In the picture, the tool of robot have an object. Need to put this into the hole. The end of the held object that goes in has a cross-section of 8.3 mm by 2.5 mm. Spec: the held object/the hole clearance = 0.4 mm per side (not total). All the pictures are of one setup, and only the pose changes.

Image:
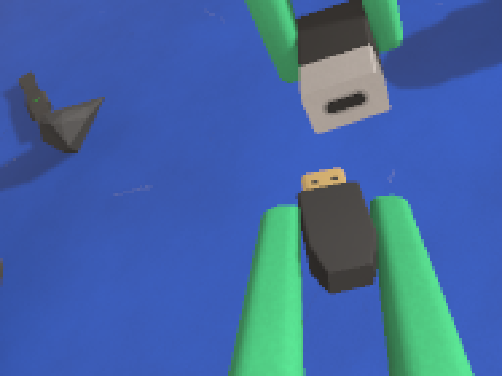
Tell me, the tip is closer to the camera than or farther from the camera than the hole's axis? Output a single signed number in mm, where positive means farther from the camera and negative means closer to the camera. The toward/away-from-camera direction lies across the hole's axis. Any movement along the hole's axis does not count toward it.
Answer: -1.7
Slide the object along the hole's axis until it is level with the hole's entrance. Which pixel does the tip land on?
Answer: (315, 101)

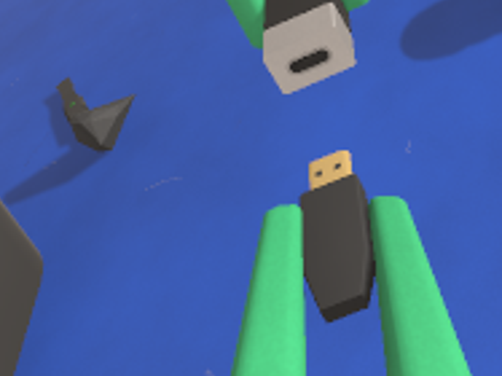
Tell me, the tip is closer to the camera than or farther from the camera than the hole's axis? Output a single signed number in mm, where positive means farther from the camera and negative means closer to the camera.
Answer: 4.8
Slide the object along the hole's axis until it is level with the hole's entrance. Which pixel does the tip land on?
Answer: (323, 78)

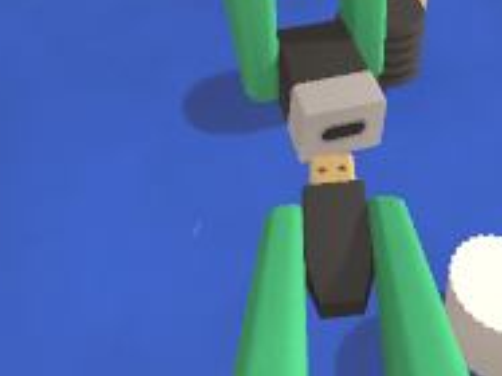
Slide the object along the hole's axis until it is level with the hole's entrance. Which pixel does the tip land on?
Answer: (324, 141)

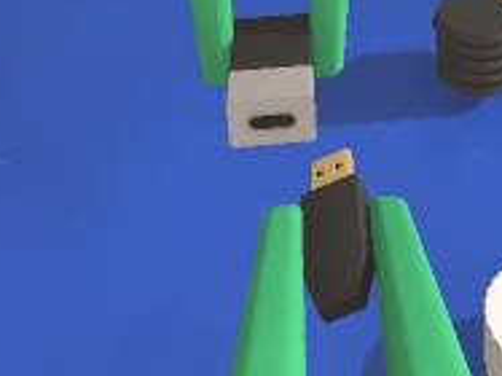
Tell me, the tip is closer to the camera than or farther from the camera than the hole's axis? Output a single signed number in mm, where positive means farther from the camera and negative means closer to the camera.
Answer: 1.9
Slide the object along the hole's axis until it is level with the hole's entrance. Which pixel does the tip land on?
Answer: (328, 125)

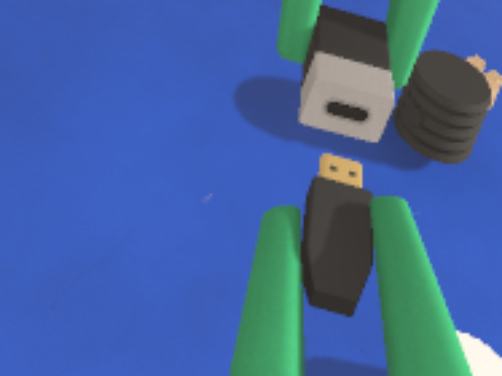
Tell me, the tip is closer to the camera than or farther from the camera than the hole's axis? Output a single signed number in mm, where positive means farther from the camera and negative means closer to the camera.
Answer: 1.5
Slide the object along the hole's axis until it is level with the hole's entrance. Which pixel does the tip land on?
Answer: (340, 117)

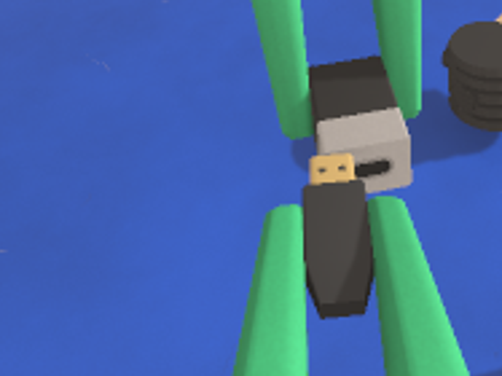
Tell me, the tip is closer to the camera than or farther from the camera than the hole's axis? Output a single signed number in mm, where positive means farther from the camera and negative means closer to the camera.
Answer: -5.8
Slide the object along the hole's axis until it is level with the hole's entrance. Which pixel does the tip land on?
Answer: (330, 156)

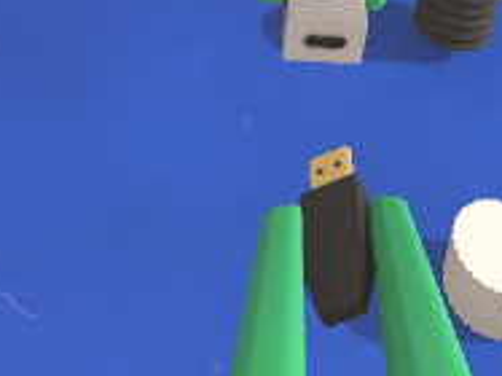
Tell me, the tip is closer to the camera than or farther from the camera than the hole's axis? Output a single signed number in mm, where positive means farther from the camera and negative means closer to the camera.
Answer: 4.6
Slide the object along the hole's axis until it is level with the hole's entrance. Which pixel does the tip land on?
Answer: (324, 58)

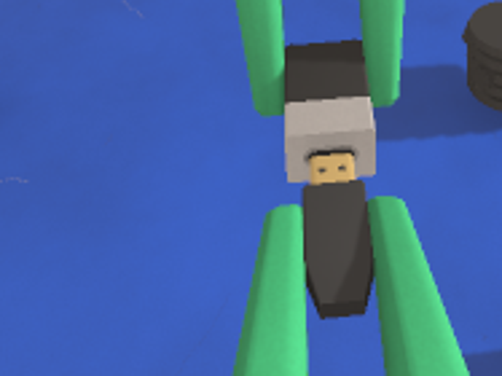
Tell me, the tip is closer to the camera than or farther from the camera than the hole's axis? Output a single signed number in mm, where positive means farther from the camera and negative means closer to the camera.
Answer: 0.0
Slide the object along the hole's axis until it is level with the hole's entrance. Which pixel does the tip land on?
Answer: (331, 156)
